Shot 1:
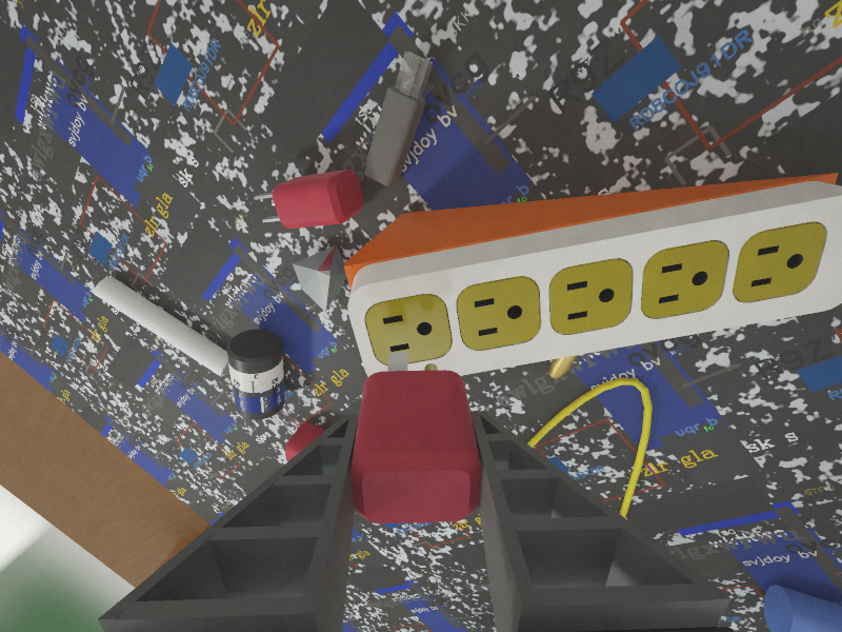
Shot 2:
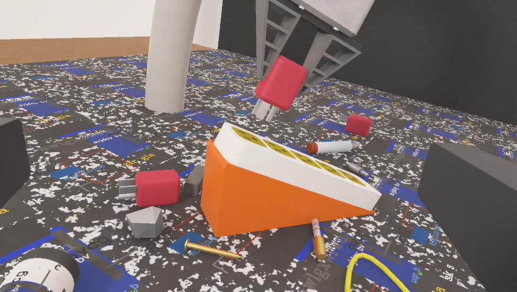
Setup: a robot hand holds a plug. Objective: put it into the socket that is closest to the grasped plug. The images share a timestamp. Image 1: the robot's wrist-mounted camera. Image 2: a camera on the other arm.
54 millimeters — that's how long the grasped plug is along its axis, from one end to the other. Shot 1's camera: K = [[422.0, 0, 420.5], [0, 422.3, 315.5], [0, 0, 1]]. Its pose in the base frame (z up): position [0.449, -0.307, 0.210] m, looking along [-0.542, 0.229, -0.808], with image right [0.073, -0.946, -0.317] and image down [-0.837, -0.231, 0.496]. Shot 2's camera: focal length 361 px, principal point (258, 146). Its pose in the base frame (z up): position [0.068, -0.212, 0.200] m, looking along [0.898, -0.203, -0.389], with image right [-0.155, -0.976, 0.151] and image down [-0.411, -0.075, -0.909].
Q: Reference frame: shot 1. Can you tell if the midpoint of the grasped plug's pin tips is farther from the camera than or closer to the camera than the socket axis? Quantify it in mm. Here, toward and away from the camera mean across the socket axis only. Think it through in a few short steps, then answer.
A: Shot 1: leading end at (414, 368), socket at (409, 331)
Shot 2: leading end at (262, 119), socket at (249, 136)
Let g be the gap along the axis, d the offset away from shot 1's camera, and s the offset to the right in shot 1
s ≈ 0.9 mm
In shot 1 it looks 13.0 mm out along the axis: 0.5 g + 0.87 d = 13.0
In shot 2 it looks 18.7 mm out along the axis: 0.98 g - 0.18 d + 0.08 s = 18.7
Solving: g = 19.7 mm, d = 3.6 mm
So: 3.6 mm farther
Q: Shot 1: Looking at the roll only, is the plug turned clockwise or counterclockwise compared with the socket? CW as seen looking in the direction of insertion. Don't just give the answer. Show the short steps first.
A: Across its leading end, its midline runs from (390, 369) to (437, 368)
Matched to the socket, that would run from (390, 372) to (437, 364)
So it's rolled about 10° clockwise
So: clockwise
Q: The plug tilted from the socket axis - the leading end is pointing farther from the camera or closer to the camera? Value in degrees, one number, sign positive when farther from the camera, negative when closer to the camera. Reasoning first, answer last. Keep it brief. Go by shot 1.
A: If it were straight, the plug would be seen about 35° from end-on
It's seen about 34° from end-on
Its back end leans 35 - 34 = 1° closer to the camera, so its leading end points farther from the camera
So: +1
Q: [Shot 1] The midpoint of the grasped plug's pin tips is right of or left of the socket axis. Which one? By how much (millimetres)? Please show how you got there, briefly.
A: Leading end at (414, 368), socket at (409, 331)
Gap along the axis ≈ 19.7 mm
Pushed straight in, it lands at (412, 339)
Its miss has a component of 2.3 px right
Scale that way ≈ 2.59 px/mm
Offset = 2.3 / 2.59 = 0.9 mm
So: 0.9 mm right
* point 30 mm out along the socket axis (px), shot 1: (411, 377)
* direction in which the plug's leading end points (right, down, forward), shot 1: [-0.03, -0.45, 0.89]
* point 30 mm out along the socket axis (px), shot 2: (265, 106)
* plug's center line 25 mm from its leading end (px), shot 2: (275, 92)
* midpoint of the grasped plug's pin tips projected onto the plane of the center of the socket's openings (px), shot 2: (251, 138)
